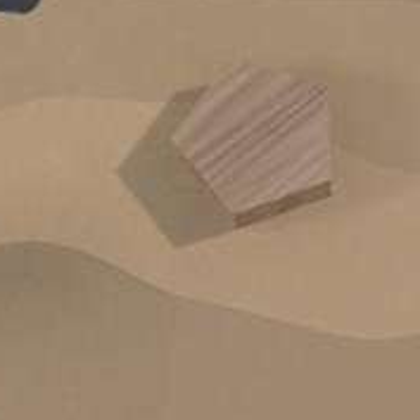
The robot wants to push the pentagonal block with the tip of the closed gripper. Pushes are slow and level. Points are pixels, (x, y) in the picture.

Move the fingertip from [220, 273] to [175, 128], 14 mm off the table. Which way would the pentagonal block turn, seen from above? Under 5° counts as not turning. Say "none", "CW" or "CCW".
CW
